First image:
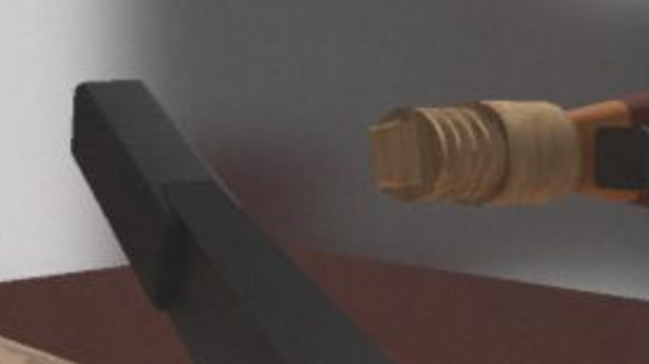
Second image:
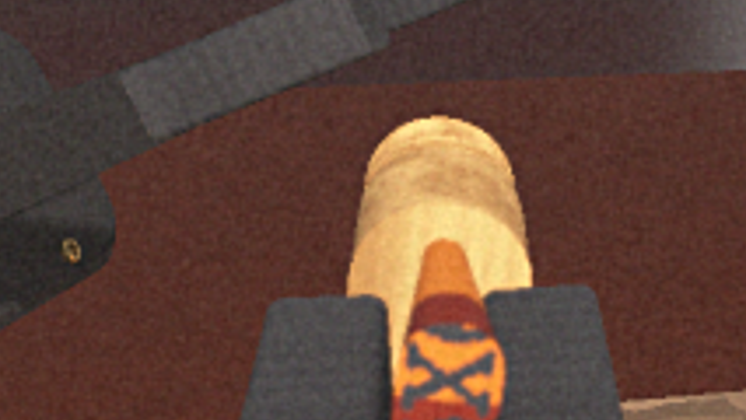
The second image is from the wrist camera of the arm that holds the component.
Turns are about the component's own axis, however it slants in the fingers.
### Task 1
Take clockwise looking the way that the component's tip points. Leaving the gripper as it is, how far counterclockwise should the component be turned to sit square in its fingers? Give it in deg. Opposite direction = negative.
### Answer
9

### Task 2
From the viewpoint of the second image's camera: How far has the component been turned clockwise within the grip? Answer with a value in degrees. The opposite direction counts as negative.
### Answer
9

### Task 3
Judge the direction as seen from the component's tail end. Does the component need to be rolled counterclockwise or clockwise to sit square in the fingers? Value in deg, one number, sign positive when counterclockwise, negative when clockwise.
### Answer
9

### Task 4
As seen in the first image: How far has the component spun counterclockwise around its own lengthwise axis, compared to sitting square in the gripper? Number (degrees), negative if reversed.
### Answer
9
